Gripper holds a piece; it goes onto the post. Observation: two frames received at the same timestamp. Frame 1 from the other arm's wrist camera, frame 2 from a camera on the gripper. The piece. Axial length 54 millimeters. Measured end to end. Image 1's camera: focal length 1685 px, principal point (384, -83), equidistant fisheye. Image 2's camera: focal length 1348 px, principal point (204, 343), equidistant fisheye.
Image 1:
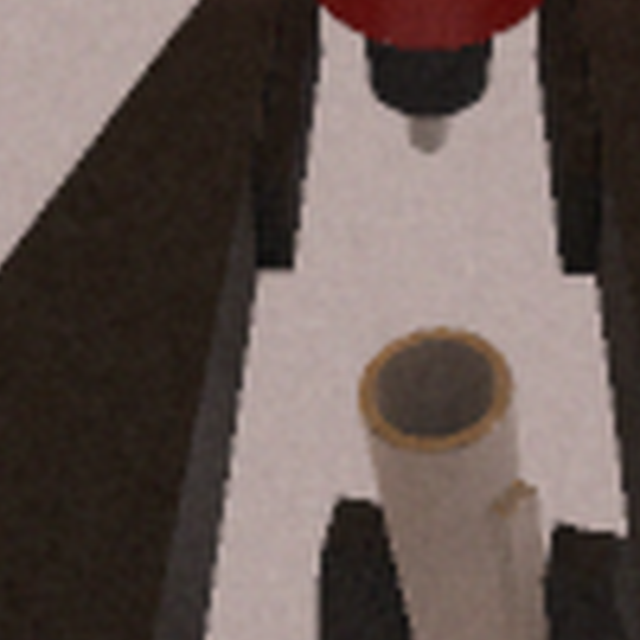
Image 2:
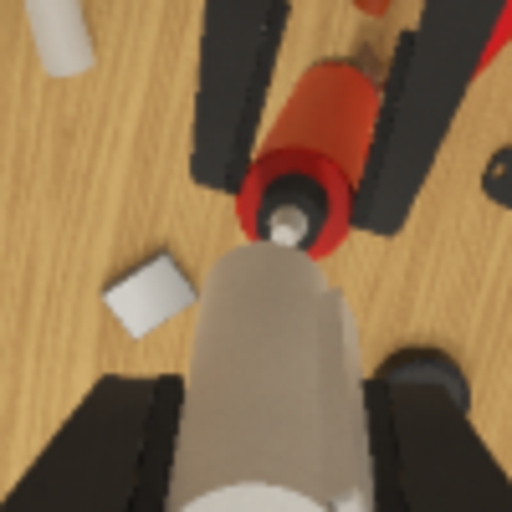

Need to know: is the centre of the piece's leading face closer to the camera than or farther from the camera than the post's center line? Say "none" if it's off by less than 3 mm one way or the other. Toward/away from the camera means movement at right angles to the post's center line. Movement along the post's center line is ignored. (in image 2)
none
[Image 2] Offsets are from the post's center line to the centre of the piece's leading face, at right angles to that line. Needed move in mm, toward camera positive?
-1 mm
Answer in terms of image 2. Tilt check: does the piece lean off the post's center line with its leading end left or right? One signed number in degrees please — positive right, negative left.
-6
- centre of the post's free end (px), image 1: (428, 139)
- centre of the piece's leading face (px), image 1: (435, 387)
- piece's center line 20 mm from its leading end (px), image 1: (454, 502)
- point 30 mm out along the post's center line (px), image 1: (426, 372)
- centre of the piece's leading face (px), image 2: (265, 301)
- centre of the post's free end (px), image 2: (283, 237)
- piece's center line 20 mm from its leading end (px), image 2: (262, 376)
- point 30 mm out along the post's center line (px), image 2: (256, 309)
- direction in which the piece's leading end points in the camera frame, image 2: [0.06, -0.39, 0.92]
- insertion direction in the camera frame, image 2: [0.16, -0.34, 0.93]
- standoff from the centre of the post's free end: 30 mm
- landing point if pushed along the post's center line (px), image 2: (292, 229)
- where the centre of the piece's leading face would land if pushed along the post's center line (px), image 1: (438, 151)
